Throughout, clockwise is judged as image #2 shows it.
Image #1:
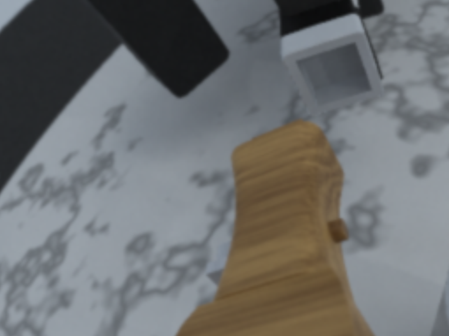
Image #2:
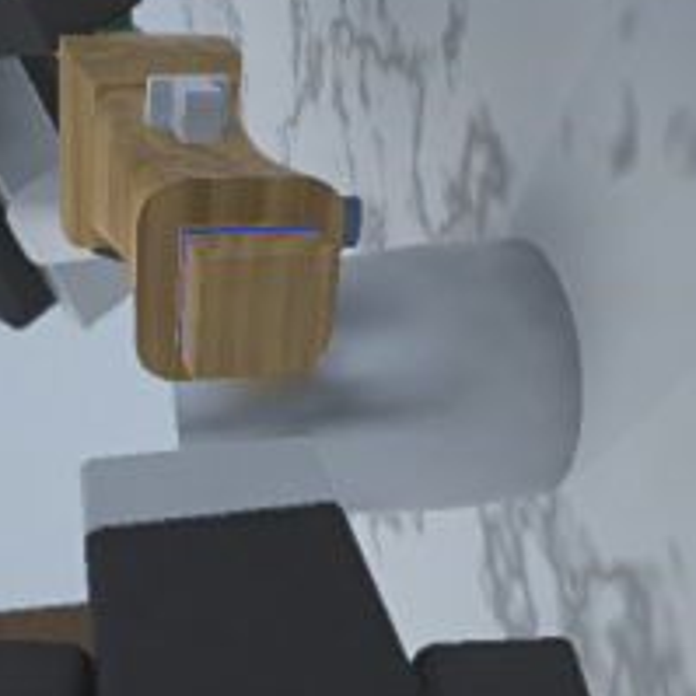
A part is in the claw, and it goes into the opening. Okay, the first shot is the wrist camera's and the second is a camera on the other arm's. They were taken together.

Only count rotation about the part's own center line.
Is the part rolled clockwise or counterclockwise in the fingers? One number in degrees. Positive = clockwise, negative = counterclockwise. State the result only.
26
